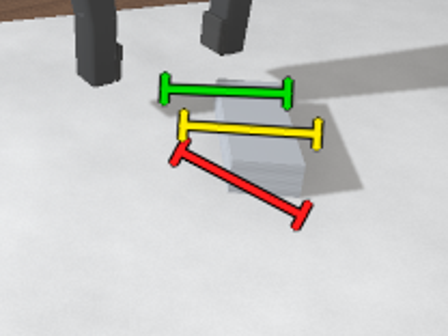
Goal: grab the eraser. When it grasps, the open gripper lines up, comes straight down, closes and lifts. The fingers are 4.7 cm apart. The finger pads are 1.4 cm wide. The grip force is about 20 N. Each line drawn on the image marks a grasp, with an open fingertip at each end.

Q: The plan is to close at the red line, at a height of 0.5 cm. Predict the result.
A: It slips out as the fingers close.
